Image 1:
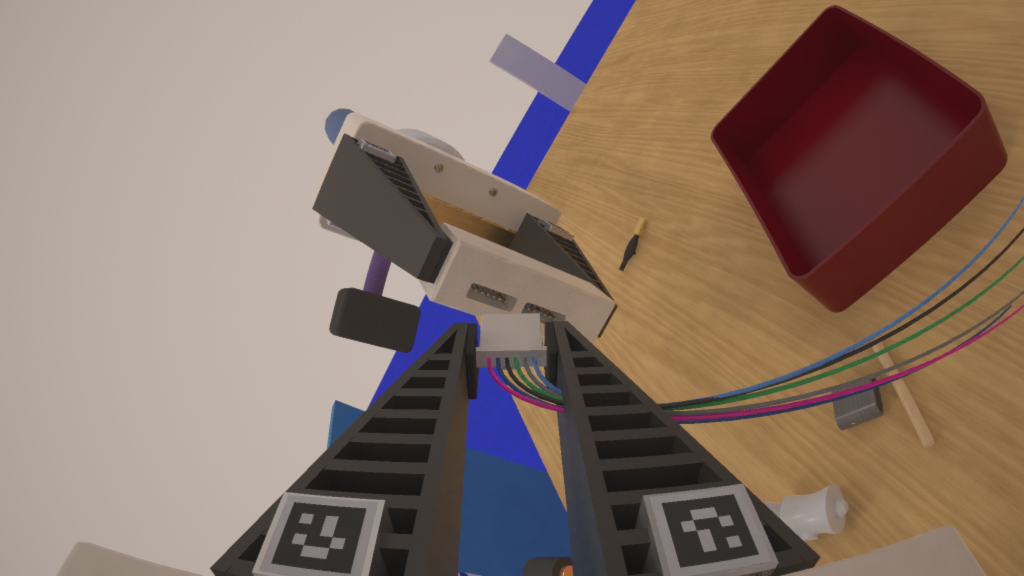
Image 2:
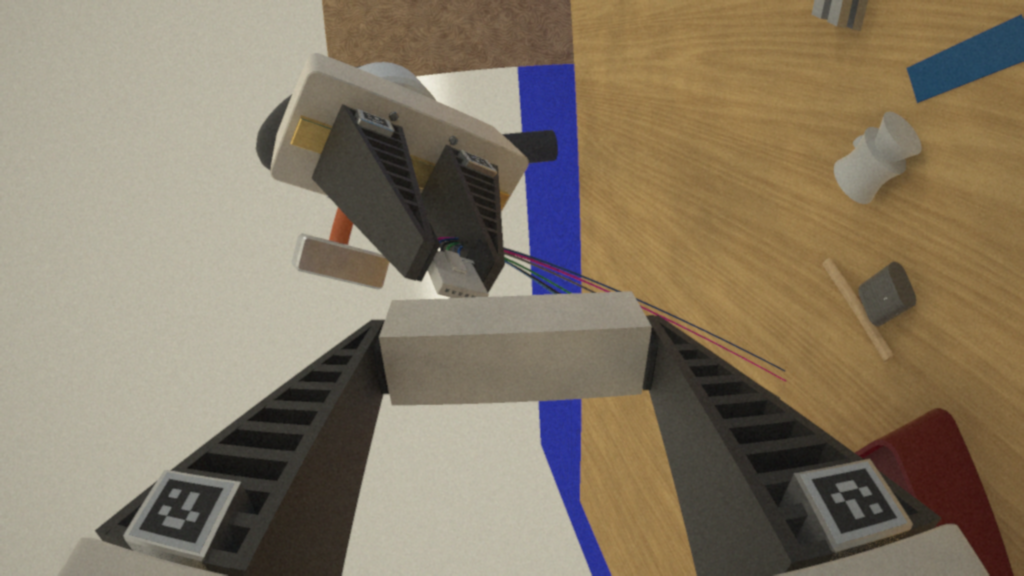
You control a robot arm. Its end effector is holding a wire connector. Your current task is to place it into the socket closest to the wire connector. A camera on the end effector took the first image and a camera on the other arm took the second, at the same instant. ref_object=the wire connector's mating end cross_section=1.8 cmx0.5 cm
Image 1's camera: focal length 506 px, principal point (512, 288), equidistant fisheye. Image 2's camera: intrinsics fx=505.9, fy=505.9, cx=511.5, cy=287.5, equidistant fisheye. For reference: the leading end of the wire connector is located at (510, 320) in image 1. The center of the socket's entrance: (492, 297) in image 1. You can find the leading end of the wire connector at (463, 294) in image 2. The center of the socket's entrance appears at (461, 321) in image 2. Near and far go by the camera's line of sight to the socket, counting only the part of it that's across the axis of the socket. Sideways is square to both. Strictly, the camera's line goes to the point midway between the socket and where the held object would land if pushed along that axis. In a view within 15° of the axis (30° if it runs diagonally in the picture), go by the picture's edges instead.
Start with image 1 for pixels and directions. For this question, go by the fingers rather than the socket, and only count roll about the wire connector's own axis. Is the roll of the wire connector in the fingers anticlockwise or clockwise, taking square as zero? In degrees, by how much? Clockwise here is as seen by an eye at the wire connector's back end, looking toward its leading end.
0.0°
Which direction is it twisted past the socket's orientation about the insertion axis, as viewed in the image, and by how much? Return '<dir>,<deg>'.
counterclockwise,29.7
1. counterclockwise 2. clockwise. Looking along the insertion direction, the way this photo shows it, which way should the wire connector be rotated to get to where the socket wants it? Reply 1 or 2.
2
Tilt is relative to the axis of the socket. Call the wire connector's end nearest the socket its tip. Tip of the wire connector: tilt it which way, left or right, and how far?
17.7° to the left
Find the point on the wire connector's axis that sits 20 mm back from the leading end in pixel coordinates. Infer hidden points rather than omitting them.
(511, 355)
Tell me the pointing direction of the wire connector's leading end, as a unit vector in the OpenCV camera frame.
[-0.01, -0.43, 0.90]
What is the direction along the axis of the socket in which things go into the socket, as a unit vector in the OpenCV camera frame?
[-0.36, -0.39, 0.85]
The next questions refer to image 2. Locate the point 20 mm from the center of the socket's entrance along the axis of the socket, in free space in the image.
(463, 291)
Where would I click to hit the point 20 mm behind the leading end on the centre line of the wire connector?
(448, 262)
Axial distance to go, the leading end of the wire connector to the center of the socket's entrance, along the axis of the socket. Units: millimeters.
17 mm
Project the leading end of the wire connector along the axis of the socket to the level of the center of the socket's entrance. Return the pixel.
(461, 321)
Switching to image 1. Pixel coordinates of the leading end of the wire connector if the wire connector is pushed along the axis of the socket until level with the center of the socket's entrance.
(492, 297)
